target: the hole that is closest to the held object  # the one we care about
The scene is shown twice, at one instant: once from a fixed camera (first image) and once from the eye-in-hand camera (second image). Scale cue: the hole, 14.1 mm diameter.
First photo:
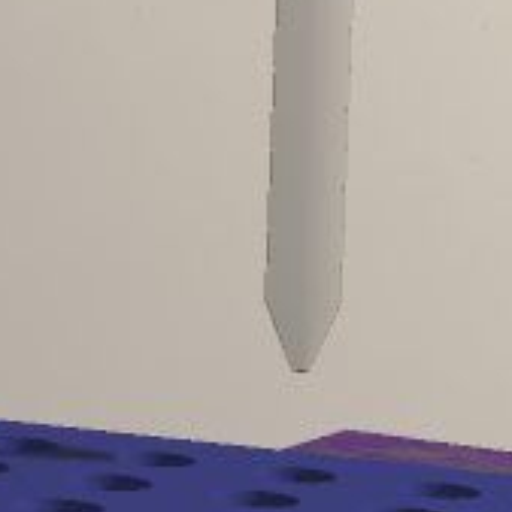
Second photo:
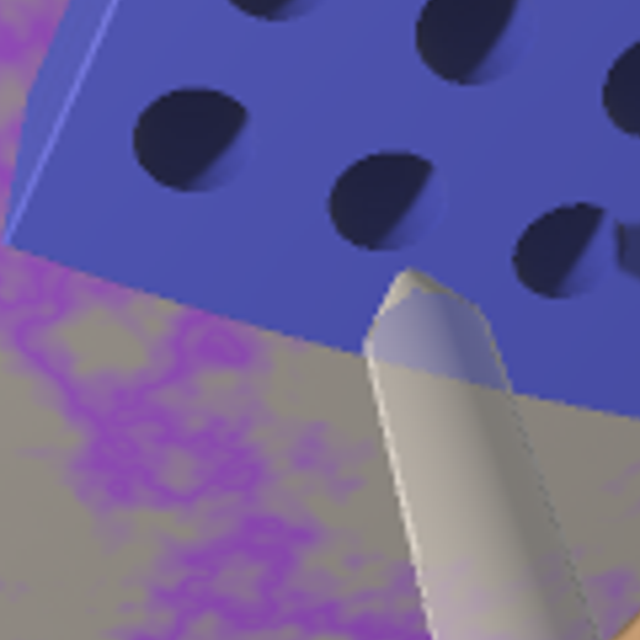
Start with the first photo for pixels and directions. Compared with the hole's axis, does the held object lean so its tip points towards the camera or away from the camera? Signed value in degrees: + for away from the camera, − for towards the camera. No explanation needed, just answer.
-2
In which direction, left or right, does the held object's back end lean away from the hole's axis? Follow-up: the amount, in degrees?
left, 1°
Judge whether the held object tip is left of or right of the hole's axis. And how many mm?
0 mm
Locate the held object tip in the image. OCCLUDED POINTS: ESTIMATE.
[300, 370]
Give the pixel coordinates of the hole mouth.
[294, 474]
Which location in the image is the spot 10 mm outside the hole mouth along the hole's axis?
[297, 414]
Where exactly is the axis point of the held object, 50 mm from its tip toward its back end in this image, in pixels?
[312, 66]
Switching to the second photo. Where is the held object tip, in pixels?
[410, 280]
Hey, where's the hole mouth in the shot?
[388, 202]
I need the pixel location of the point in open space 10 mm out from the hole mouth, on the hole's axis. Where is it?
[401, 246]
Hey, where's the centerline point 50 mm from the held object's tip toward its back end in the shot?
[505, 605]
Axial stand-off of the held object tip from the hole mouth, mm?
17 mm
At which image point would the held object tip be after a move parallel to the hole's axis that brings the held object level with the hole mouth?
[388, 202]
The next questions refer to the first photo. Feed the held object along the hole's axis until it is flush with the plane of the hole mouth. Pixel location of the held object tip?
[294, 474]
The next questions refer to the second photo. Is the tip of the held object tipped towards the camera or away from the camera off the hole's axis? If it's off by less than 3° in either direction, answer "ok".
ok
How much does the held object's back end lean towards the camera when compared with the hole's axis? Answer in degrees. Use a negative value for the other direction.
-2
